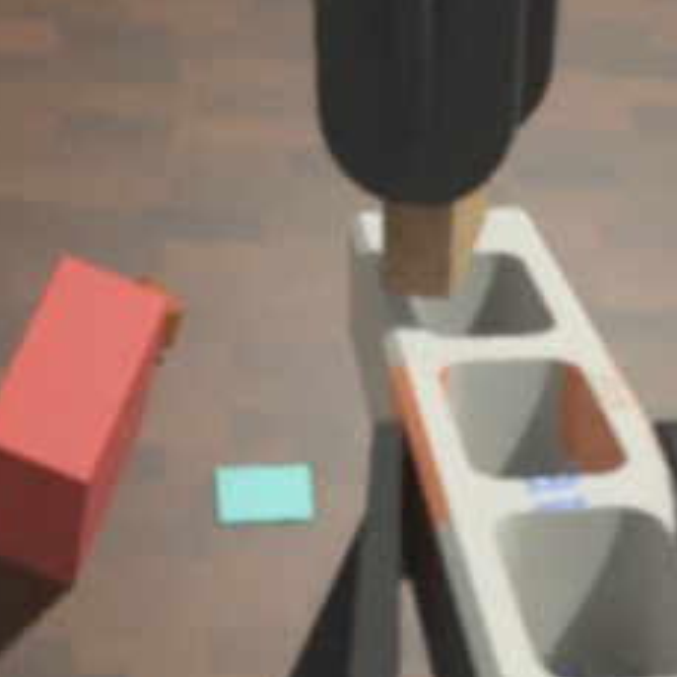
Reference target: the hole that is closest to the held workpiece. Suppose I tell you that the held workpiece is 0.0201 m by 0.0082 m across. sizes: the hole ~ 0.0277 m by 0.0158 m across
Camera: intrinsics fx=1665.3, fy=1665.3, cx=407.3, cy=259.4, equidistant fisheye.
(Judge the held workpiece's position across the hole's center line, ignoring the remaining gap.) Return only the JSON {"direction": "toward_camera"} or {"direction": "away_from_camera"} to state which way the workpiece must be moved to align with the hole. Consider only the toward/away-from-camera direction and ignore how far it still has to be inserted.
{"direction": "away_from_camera"}

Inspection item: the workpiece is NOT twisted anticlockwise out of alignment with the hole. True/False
True

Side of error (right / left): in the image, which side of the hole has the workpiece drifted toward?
Left

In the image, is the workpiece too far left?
Yes

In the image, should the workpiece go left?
No

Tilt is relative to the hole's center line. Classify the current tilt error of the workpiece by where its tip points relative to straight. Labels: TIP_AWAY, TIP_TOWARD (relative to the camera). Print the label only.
TIP_AWAY

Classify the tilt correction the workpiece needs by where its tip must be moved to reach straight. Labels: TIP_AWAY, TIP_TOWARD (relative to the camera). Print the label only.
TIP_TOWARD

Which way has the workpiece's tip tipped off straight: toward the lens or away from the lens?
Away from the lens, by 6.7°.
